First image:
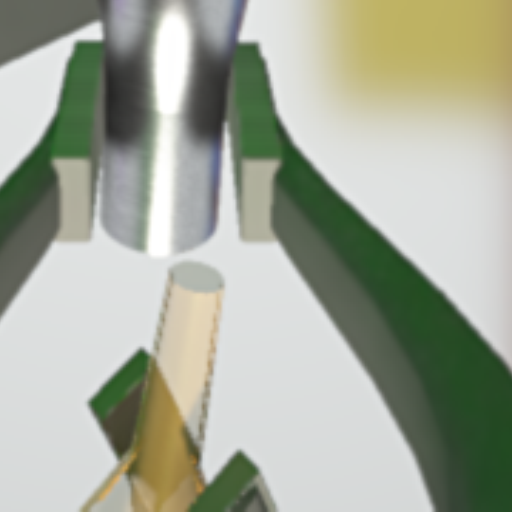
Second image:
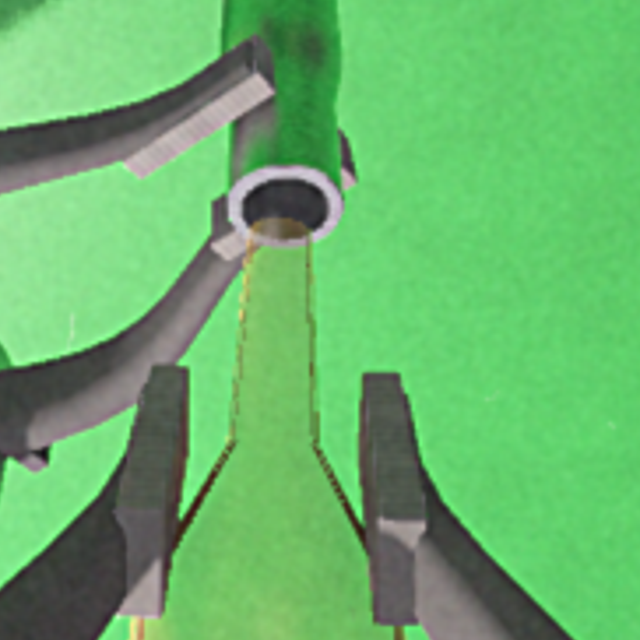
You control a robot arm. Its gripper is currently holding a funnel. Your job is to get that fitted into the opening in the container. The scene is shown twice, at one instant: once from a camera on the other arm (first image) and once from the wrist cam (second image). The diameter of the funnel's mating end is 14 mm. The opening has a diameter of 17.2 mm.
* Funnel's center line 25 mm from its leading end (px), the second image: (275, 371)
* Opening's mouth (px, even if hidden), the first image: (158, 217)

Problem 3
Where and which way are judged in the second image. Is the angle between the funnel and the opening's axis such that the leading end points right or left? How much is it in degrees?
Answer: 2.6° right
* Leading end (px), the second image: (279, 236)

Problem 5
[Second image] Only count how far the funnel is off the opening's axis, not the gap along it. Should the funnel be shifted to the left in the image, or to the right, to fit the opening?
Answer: It should be shifted to the right.

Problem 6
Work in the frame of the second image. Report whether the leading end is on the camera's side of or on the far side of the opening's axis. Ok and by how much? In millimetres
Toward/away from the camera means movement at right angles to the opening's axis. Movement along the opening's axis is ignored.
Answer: 9.4 mm to the camera's side

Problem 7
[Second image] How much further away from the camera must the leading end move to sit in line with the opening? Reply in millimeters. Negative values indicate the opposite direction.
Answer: 9.4
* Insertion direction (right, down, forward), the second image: [-0.02, -0.63, 0.77]
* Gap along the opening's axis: 15.3 mm

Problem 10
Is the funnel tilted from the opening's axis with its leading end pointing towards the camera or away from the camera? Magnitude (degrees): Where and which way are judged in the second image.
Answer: 9.2° towards
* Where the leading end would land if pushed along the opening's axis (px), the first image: (201, 205)
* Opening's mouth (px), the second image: (285, 209)
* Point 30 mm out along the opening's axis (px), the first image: (149, 358)
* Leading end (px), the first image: (196, 276)
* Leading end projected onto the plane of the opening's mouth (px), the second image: (278, 173)
